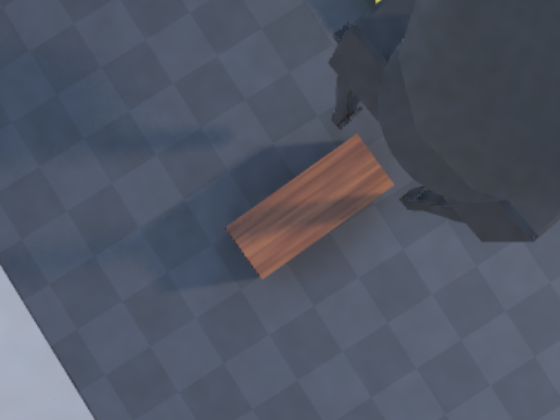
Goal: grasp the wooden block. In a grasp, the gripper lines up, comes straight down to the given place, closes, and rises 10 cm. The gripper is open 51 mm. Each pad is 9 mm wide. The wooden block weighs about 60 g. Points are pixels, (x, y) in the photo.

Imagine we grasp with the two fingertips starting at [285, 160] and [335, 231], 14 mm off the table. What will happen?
It's held firmly, and lifts cleanly.
